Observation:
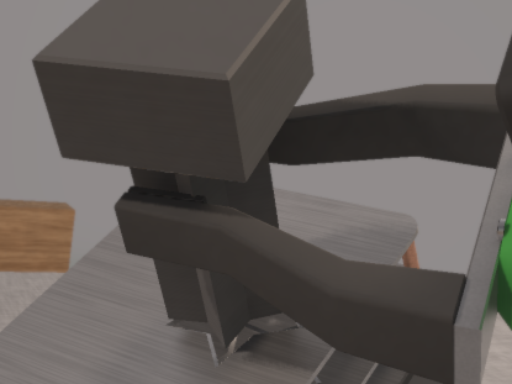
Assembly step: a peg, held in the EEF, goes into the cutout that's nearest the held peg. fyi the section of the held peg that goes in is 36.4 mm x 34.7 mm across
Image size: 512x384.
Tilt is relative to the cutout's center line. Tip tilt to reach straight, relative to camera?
4.5° toward the camera.
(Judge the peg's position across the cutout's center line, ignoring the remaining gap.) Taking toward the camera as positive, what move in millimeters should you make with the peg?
2.0 mm
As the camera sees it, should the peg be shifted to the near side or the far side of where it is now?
the near side
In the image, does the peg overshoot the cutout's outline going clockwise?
No.
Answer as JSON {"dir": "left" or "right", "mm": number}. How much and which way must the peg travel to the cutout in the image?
{"dir": "right", "mm": 1.8}
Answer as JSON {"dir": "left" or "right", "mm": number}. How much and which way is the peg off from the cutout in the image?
{"dir": "left", "mm": 1.8}
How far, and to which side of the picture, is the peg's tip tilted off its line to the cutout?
5.7° to the left
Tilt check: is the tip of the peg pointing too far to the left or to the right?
left
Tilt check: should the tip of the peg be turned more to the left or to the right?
right
